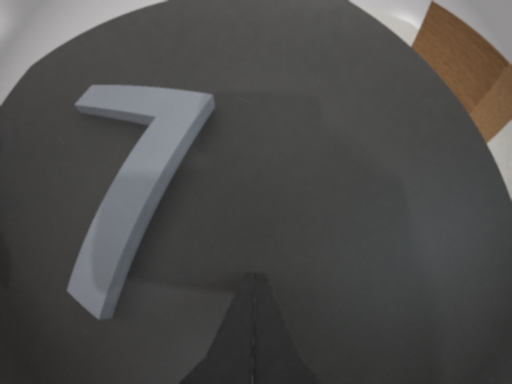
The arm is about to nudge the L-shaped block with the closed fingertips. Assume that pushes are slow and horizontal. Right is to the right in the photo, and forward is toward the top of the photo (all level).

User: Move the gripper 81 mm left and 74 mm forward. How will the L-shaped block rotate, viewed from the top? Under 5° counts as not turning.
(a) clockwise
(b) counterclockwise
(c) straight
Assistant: c
